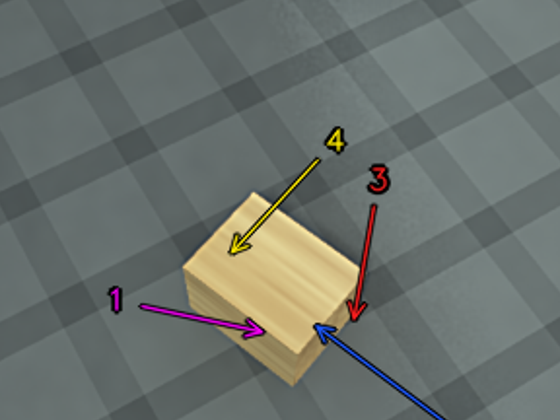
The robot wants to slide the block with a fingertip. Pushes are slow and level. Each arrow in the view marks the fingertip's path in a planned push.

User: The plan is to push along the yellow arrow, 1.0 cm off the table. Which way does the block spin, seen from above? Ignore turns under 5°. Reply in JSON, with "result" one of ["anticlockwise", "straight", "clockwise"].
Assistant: {"result": "anticlockwise"}
